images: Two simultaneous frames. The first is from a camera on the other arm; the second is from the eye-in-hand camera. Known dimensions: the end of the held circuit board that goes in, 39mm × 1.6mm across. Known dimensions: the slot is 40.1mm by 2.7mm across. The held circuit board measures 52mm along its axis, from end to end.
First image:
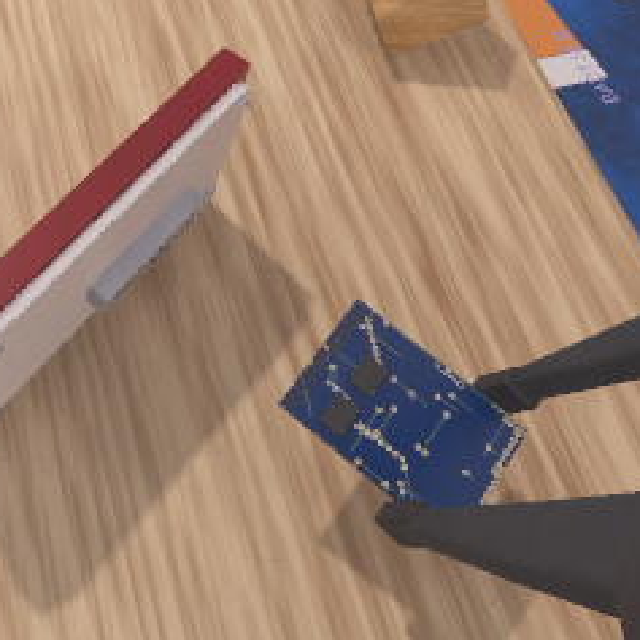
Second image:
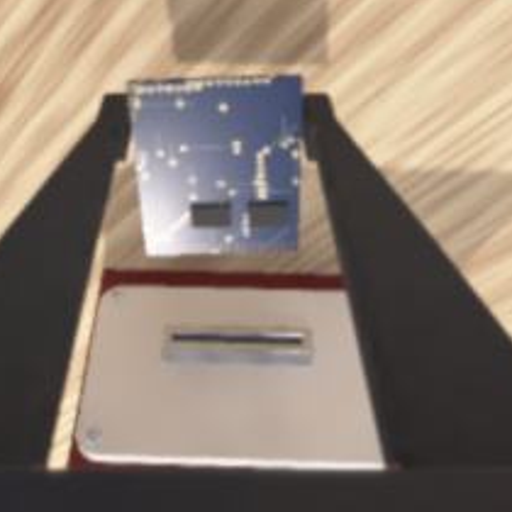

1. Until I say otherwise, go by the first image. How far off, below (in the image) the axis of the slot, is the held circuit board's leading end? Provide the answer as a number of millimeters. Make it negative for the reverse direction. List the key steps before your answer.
Leading end at (318, 350), slot at (157, 256)
Gap along the axis ≈ 50.0 mm
Pushed straight in, it lands at (169, 237)
Its miss has a component of 22.6 px up in the image
Scale that way ≈ 3.46 px/mm
Offset = 22.6 / 3.46 = 6.5 mm
Answer: -6.5
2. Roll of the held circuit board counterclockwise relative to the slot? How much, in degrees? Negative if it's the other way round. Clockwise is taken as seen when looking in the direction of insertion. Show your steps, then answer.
Across its leading end, its midline runs from (278, 403) to (356, 299)
Matched to the slot, that would run from (279, 402) to (355, 300)
So it's rolled about 2° counterclockwise
Answer: +2
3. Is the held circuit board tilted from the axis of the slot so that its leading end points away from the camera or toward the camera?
toward
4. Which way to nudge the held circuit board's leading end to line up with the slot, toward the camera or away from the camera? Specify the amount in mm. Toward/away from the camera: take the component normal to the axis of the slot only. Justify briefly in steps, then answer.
The first image: leading end at (318, 350), slot at (157, 256)
The second image: leading end at (222, 251), slot at (236, 337)
Let g be the gap along the axis, d the offset away from the first image's camera, and s the offset downward in the first image
s ≈ -6.5 mm
In the first image it looks 48.5 mm out along the axis: 0.98 g + 0.18 d = 48.5
In the second image it looks 21.4 mm out along the axis: 0.53 g + 0.74 d + 0.4 s = 21.4
Solving: g = 50.1 mm, d = -3.5 mm
Answer: away, 3.5 mm
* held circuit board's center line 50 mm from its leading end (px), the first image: (483, 481)
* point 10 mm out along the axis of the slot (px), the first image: (184, 277)
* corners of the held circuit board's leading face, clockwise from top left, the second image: (148, 251), (297, 247), (298, 251), (148, 255)
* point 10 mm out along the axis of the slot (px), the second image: (237, 319)
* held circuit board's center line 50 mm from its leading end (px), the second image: (214, 88)
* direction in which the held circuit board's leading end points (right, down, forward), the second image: [0.04, 0.83, 0.56]
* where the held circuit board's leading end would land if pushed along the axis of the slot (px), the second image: (223, 355)
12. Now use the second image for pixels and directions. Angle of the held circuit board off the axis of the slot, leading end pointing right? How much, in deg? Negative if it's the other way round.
+2
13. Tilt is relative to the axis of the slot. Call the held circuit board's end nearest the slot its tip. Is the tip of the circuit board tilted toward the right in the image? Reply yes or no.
yes
